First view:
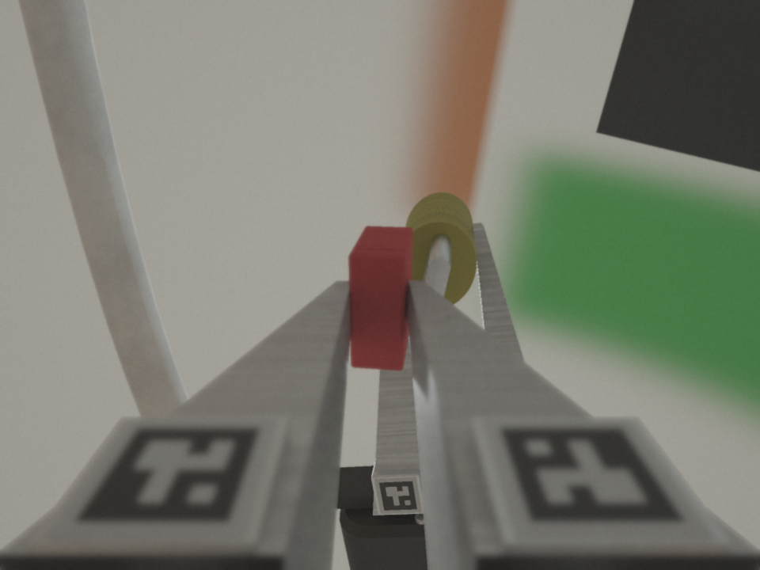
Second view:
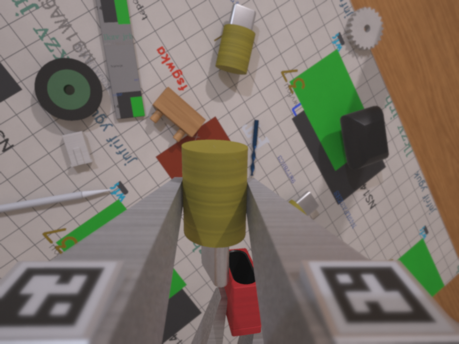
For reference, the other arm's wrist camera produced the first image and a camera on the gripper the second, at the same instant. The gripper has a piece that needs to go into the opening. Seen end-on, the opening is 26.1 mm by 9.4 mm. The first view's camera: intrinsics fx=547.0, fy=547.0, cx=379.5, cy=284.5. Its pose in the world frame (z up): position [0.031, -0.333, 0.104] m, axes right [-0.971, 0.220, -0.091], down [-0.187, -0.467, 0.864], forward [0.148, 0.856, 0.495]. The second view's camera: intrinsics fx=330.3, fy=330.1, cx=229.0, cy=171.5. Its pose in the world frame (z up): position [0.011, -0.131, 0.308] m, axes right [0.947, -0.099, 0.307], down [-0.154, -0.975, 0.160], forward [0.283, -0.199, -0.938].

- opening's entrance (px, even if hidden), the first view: (388, 278)
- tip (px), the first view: (433, 294)
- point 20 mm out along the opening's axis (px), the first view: (395, 255)
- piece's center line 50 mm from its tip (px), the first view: (438, 235)
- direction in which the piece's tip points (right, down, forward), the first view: [-0.12, 0.41, -0.91]
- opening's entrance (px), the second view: (240, 265)
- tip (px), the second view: (214, 272)
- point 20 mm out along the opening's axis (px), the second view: (241, 225)
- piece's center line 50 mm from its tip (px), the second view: (214, 158)
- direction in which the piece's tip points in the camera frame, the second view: [-0.01, 0.97, 0.25]
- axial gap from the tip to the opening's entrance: 0.7 mm
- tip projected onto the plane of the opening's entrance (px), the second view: (214, 274)
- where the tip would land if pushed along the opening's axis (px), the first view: (433, 295)

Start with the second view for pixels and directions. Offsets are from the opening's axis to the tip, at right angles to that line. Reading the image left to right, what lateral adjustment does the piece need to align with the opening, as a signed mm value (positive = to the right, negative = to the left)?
+11.3 mm

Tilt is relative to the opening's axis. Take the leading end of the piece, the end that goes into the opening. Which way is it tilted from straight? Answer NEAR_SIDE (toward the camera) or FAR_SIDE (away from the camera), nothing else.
NEAR_SIDE

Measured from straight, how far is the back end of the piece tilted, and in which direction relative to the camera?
3°, away from the camera

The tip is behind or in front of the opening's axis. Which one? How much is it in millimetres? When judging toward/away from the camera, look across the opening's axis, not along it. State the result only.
in front, 6.9 mm

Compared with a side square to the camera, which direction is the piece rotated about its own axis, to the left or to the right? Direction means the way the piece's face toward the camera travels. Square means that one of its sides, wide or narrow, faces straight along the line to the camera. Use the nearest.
right

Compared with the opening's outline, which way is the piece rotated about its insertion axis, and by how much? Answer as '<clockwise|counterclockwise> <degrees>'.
counterclockwise 10

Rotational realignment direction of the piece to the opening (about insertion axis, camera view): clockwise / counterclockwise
clockwise

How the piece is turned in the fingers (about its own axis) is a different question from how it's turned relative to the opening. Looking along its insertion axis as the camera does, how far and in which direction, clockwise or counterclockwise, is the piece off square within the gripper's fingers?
It's 19° counterclockwise off square in the fingers.

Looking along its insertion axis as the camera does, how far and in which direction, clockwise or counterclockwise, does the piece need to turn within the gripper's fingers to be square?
It needs to turn 19° clockwise in the fingers.

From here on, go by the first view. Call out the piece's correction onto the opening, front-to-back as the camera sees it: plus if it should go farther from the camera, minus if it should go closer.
-2.2 mm

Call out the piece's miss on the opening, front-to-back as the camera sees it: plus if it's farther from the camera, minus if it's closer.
+2.2 mm

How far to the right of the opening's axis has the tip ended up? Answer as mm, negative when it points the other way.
13.1

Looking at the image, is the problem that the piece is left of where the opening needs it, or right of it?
It's right of it.

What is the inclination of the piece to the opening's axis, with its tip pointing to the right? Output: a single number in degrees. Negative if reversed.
1
